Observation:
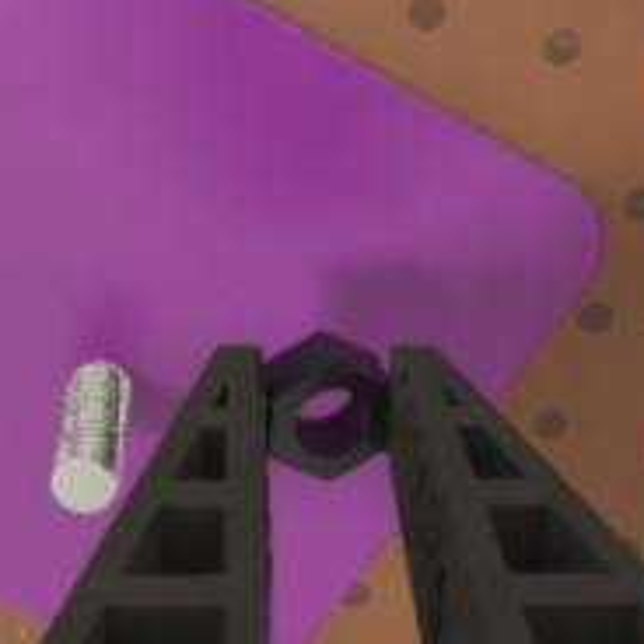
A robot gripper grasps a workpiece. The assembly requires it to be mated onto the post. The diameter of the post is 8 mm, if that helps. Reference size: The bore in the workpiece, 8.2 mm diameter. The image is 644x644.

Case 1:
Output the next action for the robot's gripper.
Tilt the workpiece's tail end 10° to the left, pivoting on its leading end. Move the workpiece 2.58 cm to the left and 1.89 cm away from the viewer. Then guide it straight on.
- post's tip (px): [84, 486]
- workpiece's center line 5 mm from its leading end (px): [328, 414]
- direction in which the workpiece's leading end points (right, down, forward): [-0.19, -0.32, 0.93]
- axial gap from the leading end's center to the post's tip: 0.59 cm
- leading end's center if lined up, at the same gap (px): [78, 521]
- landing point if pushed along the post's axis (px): [313, 355]
